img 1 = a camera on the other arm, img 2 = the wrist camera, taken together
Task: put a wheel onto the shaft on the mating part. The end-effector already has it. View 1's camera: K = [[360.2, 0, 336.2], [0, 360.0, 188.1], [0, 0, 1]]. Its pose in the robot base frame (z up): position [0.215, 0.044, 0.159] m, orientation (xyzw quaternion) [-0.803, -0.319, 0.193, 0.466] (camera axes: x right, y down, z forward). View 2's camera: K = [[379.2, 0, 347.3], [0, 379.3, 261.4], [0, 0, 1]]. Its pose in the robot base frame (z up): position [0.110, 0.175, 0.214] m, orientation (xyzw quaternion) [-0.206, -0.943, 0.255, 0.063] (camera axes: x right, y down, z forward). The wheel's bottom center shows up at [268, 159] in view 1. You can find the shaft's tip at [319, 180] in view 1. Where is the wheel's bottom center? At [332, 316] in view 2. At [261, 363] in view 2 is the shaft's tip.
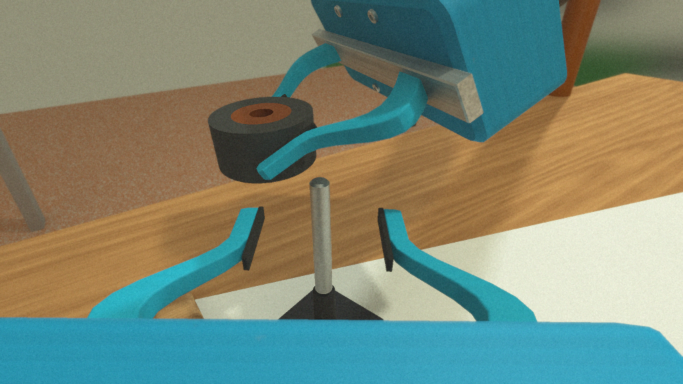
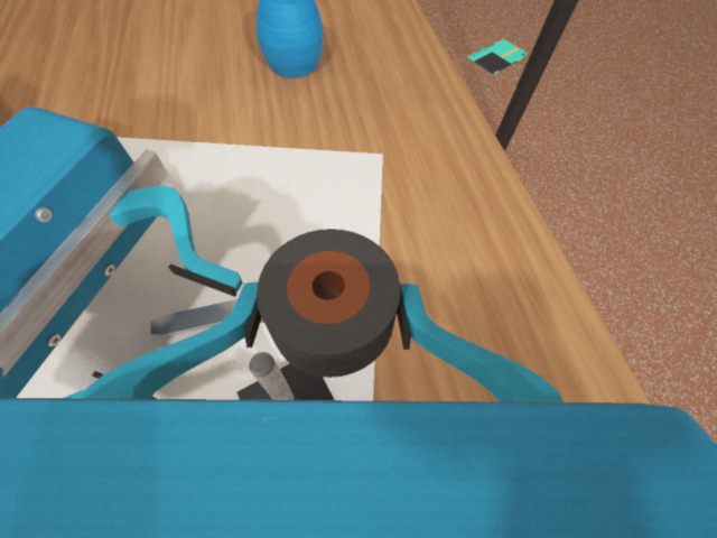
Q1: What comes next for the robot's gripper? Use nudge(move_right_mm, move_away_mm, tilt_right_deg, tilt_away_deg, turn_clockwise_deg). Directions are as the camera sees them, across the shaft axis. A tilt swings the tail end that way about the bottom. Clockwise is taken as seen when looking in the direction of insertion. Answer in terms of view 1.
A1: nudge(20.6, -18.8, 2, 2, 0)
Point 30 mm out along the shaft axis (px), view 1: [316, 108]
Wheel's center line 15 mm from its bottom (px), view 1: [263, 128]
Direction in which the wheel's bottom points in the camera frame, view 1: [0.04, 0.85, 0.53]
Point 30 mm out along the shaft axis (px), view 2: [240, 331]
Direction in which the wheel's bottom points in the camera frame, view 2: [0.02, 0.54, 0.84]
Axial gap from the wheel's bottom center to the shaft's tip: 2 mm
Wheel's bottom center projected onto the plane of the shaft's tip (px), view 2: [332, 318]
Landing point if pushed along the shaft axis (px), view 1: [269, 164]
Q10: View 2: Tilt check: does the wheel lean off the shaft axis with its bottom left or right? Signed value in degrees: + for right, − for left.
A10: 0.9
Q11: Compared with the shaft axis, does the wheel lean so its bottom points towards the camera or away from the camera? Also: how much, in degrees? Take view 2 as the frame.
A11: 2.9 deg towards
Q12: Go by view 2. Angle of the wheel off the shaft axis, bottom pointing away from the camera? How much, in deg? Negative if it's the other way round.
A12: -2.9
